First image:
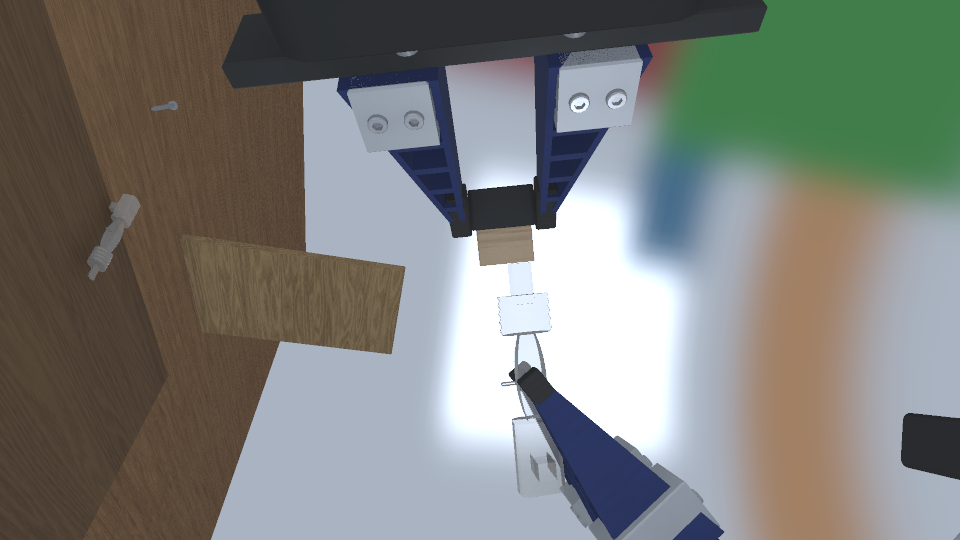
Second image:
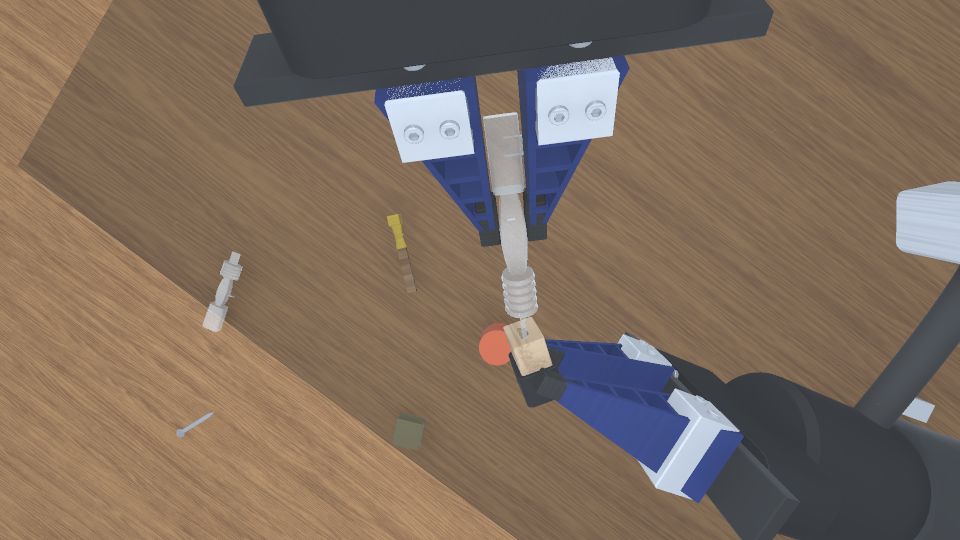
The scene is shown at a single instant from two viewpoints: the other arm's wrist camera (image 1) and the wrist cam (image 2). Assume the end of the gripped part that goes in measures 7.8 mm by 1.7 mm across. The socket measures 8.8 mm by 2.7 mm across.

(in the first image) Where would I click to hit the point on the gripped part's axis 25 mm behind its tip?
(527, 339)
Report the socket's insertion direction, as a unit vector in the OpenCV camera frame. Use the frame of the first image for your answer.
[-0.10, -0.99, -0.14]
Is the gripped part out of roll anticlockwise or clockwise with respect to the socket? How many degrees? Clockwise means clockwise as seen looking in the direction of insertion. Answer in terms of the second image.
10° clockwise
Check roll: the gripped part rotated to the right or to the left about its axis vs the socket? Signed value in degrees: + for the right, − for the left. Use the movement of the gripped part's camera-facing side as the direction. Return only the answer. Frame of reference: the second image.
-10
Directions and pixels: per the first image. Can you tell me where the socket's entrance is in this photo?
(506, 261)
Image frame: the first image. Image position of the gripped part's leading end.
(519, 263)
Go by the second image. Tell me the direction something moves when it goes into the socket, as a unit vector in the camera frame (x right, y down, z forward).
[0.30, 0.89, 0.34]
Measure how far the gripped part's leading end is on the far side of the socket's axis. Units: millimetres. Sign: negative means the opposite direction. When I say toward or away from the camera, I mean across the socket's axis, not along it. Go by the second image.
-4.1
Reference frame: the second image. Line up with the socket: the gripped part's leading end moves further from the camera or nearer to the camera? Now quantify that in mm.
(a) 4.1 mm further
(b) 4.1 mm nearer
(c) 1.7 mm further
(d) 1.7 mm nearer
a
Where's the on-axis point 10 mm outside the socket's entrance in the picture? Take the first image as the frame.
(509, 291)
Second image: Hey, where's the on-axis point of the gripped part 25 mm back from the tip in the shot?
(516, 266)
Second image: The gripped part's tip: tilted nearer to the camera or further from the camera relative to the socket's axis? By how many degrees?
1° nearer
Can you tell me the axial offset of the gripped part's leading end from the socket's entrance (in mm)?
1.0
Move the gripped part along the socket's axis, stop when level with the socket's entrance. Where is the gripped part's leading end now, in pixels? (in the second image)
(525, 337)
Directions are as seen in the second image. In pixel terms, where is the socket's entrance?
(522, 331)
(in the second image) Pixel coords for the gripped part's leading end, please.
(524, 334)
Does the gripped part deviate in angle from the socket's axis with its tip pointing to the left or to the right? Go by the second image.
left
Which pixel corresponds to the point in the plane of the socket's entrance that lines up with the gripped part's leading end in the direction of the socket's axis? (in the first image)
(519, 260)
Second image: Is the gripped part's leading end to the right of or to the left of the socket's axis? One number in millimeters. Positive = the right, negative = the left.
0.3
